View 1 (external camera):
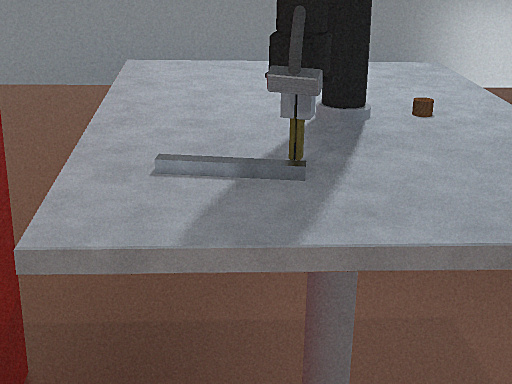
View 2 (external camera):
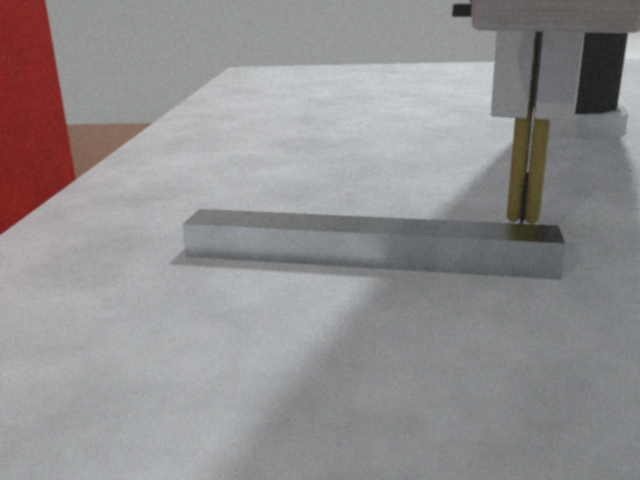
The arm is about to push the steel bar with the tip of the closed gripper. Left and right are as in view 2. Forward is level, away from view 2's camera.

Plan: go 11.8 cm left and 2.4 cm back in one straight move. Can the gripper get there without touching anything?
No.
